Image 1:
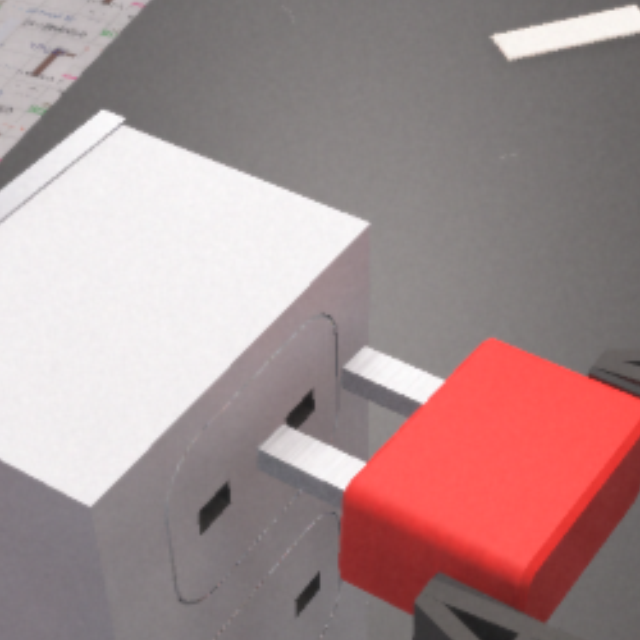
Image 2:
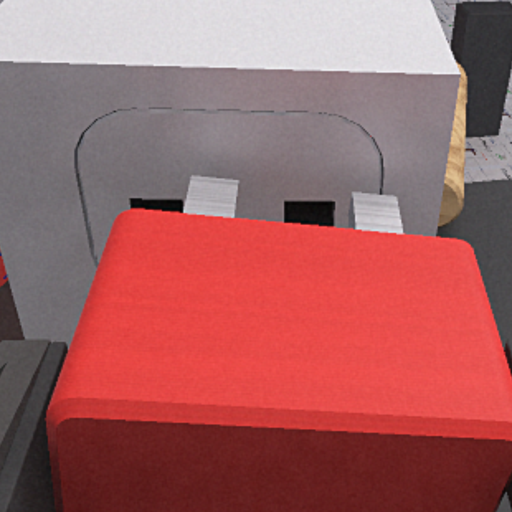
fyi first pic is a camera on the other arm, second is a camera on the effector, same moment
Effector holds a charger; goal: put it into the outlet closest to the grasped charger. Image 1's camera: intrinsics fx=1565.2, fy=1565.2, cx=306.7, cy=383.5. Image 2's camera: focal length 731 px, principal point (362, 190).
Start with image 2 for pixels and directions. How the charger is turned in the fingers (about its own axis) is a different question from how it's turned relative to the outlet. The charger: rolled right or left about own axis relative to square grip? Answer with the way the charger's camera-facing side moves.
Right
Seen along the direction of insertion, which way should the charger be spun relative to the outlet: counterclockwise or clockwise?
It should be spun counterclockwise.
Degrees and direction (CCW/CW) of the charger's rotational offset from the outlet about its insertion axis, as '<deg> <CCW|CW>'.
6 CW
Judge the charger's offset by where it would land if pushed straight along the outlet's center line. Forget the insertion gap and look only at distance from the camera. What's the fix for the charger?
Move it away from the camera.
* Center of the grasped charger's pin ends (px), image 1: (310, 404)
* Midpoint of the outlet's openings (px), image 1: (258, 459)
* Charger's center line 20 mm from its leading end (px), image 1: (428, 458)
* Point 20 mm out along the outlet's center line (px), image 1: (374, 515)
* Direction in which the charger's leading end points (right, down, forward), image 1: [-0.83, -0.38, 0.41]
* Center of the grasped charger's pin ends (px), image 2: (294, 195)
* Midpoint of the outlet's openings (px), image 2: (234, 214)
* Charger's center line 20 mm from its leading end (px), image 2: (293, 293)
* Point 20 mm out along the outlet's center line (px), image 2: (222, 309)
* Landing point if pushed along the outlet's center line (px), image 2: (294, 182)
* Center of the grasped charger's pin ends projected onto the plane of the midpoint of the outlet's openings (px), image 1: (290, 395)
